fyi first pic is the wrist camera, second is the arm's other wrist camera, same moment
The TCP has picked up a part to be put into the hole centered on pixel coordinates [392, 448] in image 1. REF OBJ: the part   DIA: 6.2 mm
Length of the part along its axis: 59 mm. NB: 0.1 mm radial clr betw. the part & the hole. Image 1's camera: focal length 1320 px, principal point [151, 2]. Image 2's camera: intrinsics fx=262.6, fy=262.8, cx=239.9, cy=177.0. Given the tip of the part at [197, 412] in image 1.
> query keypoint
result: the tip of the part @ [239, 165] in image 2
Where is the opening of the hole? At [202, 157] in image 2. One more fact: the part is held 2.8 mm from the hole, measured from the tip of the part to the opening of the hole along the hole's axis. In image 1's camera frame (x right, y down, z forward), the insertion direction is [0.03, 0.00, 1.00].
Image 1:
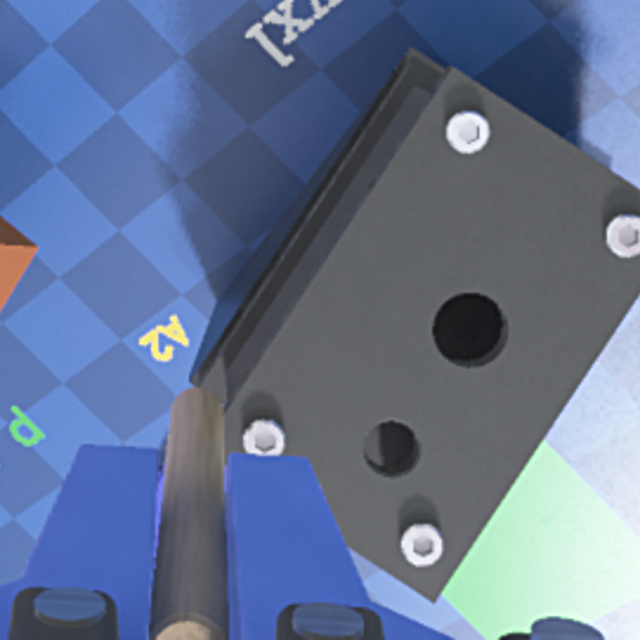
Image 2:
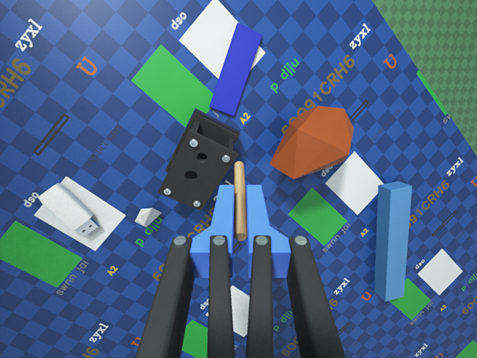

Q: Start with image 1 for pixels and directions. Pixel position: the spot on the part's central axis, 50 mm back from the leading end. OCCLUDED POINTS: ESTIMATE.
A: [189, 603]

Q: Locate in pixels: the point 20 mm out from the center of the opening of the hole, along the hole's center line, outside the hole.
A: [421, 513]

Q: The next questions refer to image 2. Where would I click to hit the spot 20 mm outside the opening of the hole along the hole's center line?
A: [197, 176]

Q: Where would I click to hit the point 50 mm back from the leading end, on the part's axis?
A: [240, 222]

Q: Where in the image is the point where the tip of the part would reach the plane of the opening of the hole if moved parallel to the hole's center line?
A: [239, 162]

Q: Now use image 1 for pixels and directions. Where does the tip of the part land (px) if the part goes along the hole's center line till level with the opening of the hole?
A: [197, 404]

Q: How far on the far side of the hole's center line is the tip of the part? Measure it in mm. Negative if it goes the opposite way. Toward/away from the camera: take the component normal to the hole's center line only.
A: -10.4

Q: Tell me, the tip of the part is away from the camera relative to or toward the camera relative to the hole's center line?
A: toward

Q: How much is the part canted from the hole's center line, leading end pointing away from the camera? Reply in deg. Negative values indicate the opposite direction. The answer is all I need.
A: 1

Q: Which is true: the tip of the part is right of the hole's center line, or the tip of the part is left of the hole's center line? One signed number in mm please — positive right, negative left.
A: -21.5

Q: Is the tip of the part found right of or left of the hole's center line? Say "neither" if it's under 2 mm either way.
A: left

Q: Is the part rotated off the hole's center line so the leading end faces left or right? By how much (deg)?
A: right, 1 degree
